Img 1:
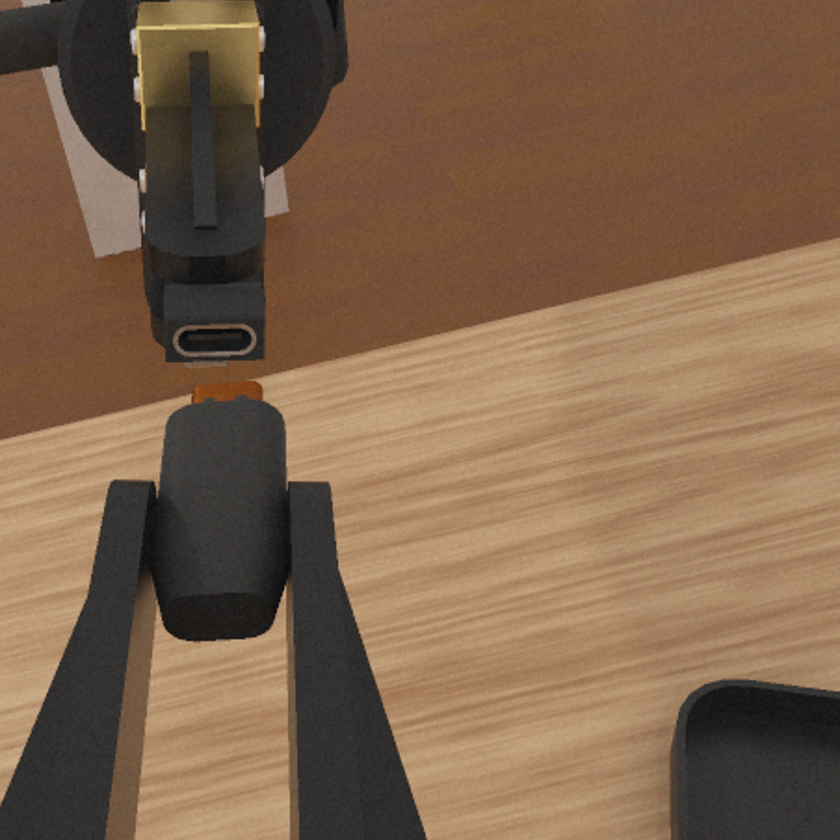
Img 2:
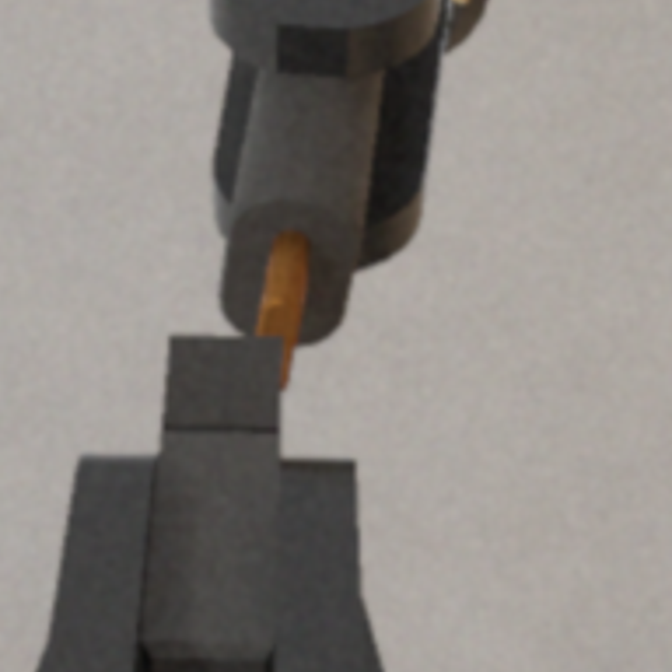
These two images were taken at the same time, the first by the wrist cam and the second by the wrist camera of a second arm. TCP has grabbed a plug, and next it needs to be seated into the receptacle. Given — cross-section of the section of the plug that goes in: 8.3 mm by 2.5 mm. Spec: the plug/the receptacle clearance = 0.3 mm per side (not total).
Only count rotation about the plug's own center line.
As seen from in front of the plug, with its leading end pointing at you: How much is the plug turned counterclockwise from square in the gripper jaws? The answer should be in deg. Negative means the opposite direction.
-6.9

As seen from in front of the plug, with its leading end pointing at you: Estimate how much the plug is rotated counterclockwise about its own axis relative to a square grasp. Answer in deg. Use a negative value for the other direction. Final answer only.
-6.9

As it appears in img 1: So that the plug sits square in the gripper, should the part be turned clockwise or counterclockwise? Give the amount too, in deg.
6.9 degrees clockwise

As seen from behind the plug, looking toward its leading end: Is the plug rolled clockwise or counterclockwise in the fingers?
counterclockwise

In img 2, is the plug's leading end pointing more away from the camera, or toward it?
toward
